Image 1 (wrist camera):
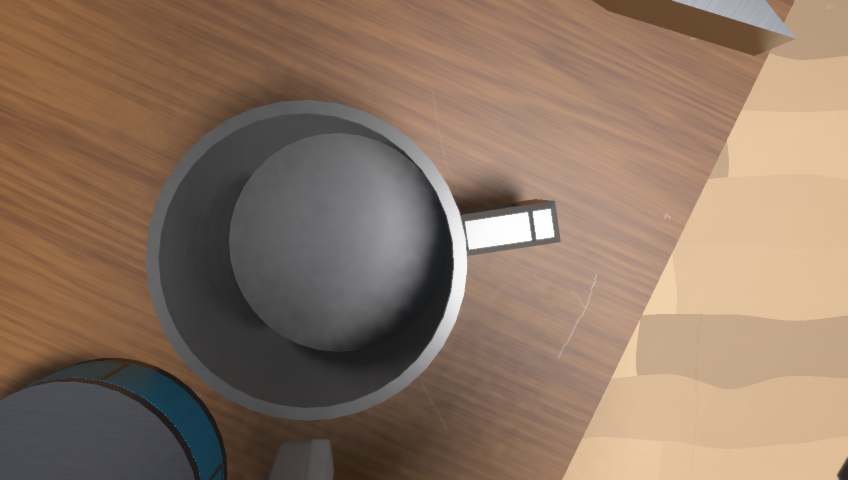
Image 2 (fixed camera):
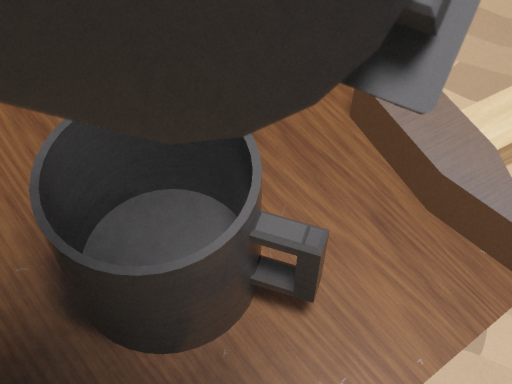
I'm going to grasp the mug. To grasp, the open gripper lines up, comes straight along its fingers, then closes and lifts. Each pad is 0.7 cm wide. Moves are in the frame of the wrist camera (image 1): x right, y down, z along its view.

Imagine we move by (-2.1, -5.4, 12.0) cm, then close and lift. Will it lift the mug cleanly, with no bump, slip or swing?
Yes.

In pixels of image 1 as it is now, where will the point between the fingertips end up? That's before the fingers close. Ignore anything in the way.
(424, 150)

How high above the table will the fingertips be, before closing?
5.6 cm

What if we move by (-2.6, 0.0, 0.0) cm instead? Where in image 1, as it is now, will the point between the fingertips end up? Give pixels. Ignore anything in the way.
(391, 455)

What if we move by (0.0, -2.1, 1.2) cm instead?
(570, 289)
